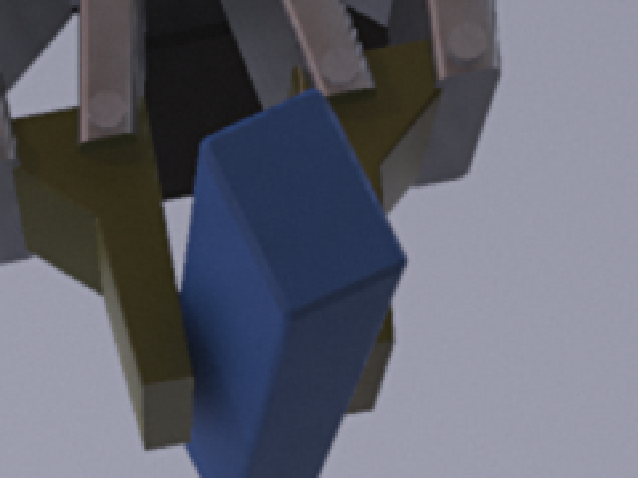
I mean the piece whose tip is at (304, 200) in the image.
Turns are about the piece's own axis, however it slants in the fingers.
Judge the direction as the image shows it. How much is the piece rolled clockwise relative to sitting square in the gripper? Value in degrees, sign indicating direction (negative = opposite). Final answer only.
-16
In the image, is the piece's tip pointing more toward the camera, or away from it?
Toward
